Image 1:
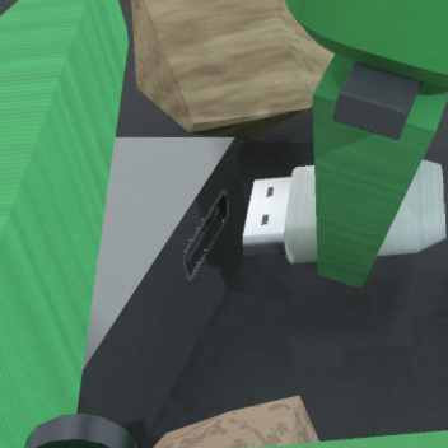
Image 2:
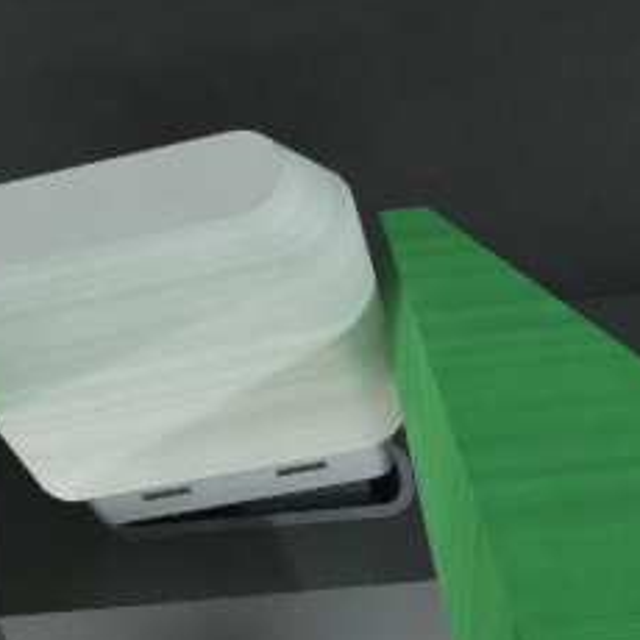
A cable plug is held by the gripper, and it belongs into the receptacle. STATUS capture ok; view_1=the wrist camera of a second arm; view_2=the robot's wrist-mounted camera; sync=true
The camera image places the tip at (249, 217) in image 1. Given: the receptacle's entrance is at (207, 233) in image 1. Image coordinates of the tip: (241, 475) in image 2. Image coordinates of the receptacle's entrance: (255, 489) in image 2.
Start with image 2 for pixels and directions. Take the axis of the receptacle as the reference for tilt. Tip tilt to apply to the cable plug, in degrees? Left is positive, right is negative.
+11.0°
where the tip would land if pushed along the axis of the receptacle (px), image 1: (206, 217)
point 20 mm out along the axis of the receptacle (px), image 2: (250, 378)
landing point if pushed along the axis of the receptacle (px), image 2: (244, 522)
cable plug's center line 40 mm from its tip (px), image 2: (102, 208)
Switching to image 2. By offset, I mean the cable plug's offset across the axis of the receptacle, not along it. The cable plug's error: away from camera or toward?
Toward the camera.
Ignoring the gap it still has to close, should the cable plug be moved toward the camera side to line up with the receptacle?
No
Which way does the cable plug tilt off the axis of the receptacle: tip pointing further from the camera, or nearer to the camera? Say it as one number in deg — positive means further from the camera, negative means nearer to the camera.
0.6
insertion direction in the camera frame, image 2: [0.09, 0.53, 0.85]
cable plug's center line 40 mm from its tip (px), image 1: (441, 200)
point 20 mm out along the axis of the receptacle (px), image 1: (299, 235)
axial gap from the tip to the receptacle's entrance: 9 mm
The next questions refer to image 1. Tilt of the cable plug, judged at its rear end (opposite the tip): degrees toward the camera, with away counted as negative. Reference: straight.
-9.4°
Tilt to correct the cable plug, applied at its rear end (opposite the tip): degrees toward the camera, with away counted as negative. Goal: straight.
9.4°
